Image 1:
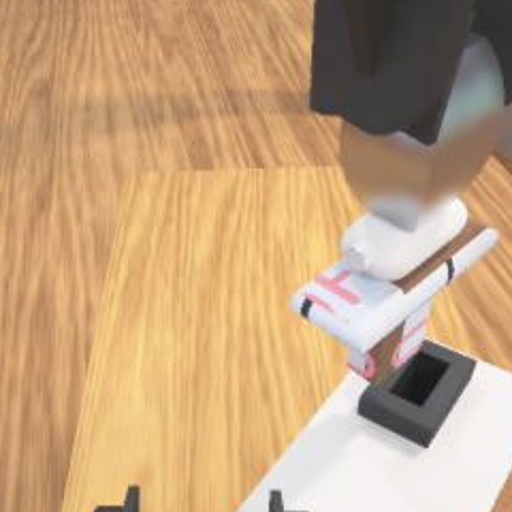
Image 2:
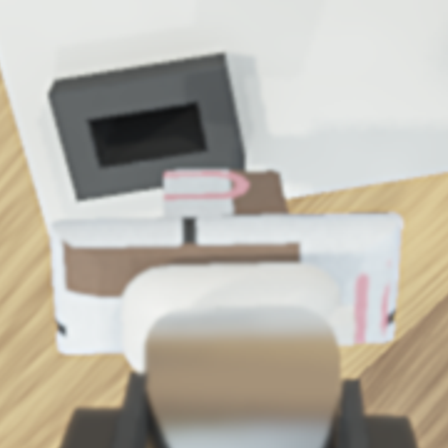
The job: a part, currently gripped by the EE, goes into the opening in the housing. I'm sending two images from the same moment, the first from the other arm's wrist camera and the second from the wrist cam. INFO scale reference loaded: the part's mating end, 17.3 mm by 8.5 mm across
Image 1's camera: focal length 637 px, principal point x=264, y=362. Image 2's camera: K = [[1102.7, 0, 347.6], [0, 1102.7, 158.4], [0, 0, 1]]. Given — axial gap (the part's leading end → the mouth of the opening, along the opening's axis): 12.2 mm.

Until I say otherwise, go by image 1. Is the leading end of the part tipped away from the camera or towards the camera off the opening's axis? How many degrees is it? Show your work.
If it were straight, the part would be seen about 45° from end-on
It's seen about 42° from end-on
Its back end leans 45 - 42 = 3° towards the camera, so its leading end points away from the camera
=> 3° away
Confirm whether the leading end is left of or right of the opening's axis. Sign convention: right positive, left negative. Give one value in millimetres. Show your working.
Leading end at x=383, y=359, opening at x=420, y=377
Gap along the axis ≈ 12.2 mm
Pushed straight in, it lands at x=377, y=393
Its miss has a component of 38.2 px left
Scale that way ≈ 4.09 px/mm
Offset = 38.2 / 4.09 = 9.3 mm
=> -9.3
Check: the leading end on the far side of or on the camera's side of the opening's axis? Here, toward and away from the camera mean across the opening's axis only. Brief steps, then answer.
Image 1: leading end at x=383, y=359, opening at x=420, y=377
Image 2: leading end at x=222, y=193, opening at x=148, y=136
Let g be the gap along the axis, d the offset away from image 1's camera, and s the offset to the right in image 1
s ≈ -9.3 mm
In image 1 it looks 2.0 mm out along the axis: 0.7 g + 0.72 d + 0.03 s = 2.0
In image 2 it looks 12.7 mm across the axis (right is positive): -0.75 d - 0.66 s = 12.7
Solving: g = 12.3 mm, d = -8.7 mm
=> Camera's side
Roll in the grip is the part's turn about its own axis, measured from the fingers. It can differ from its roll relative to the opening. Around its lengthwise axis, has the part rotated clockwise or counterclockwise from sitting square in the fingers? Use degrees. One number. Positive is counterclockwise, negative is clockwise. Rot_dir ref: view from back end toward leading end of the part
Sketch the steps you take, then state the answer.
Across its leading end, its midline runs from x=371, y=351 to x=397, y=368
Square in the fingers, that would run from x=371, y=350 to x=396, y=368
So it's rolled about 2° counterclockwise
=> 2
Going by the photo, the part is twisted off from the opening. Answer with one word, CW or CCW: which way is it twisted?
CW
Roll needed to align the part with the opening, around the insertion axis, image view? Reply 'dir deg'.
ccw 11
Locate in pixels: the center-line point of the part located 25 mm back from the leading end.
x=396, y=278
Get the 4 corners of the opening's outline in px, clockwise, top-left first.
x=419, y=350, x=450, y=363, x=421, y=406, x=389, y=391
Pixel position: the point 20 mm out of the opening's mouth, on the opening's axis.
x=435, y=318
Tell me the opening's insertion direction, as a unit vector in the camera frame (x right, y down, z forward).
[0.00, 0.69, 0.72]
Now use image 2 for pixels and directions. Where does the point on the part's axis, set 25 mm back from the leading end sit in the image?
x=228, y=272
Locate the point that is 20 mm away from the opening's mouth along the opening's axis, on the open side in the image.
x=136, y=190
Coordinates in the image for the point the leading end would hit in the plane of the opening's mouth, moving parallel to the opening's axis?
x=224, y=160
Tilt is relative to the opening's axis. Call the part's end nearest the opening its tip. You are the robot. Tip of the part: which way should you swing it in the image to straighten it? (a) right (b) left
a
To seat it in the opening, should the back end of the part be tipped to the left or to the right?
left
